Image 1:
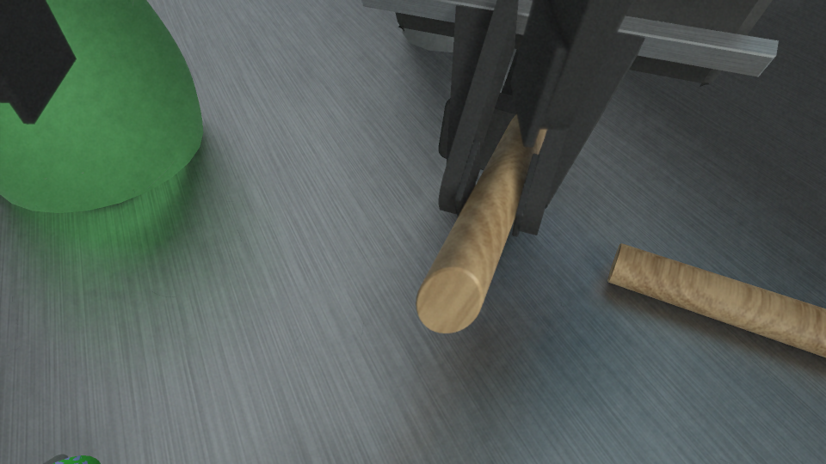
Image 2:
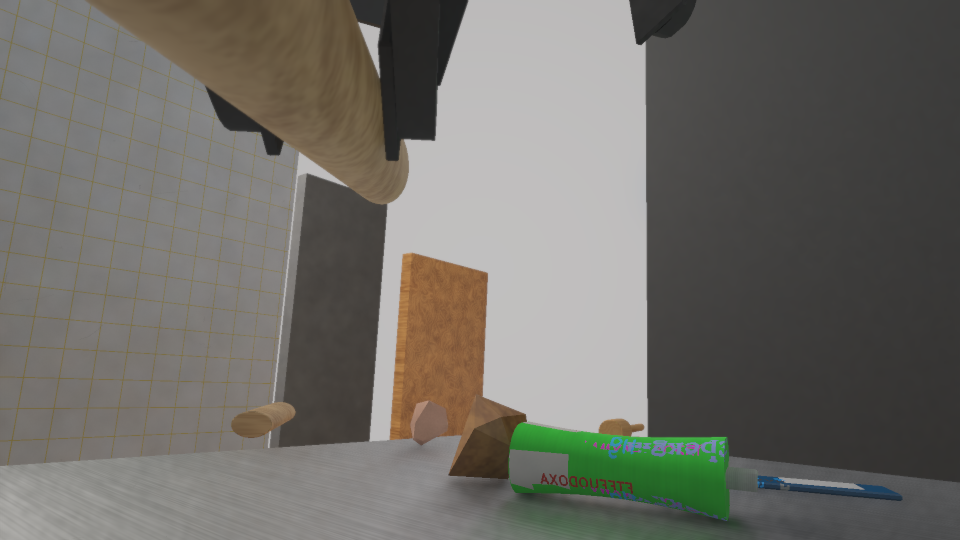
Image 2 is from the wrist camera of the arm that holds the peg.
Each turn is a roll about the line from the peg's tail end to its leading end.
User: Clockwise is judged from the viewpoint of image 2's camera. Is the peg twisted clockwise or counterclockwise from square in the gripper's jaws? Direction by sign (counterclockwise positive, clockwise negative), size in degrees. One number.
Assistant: 17
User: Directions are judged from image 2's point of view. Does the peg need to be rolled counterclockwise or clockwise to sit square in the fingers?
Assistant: Clockwise
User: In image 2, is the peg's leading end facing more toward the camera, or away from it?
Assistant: Away
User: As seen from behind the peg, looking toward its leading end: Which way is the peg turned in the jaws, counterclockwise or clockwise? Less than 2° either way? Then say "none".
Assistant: Counterclockwise
